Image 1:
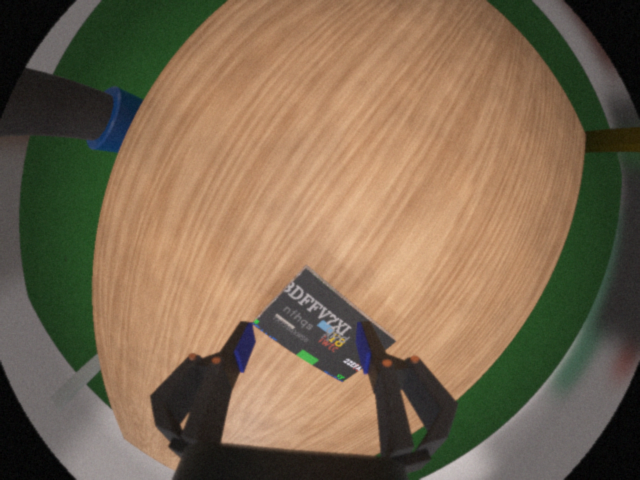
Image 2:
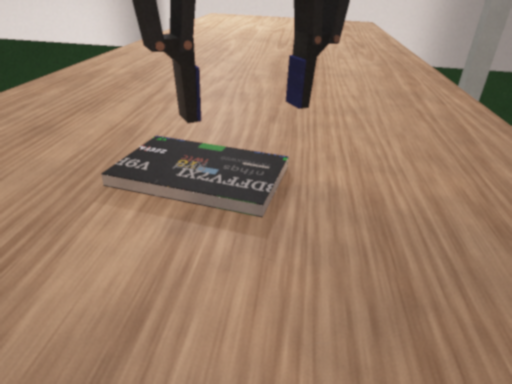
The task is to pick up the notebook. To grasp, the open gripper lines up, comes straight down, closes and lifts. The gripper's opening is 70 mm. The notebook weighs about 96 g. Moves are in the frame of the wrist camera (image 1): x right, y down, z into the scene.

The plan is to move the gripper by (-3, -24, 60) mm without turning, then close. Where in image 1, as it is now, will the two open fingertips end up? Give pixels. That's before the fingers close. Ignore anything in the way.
(268, 282) and (343, 281)

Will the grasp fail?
Yes

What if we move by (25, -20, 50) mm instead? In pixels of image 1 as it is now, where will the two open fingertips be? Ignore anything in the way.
(297, 290) and (375, 288)

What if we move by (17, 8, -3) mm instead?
(278, 346) and (381, 342)

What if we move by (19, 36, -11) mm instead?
(282, 384) and (382, 380)

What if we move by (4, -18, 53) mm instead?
(273, 290) and (351, 289)

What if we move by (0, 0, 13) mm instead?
(259, 325) and (353, 325)

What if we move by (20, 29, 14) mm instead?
(287, 359) and (376, 355)

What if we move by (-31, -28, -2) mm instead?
(209, 290) and (309, 293)
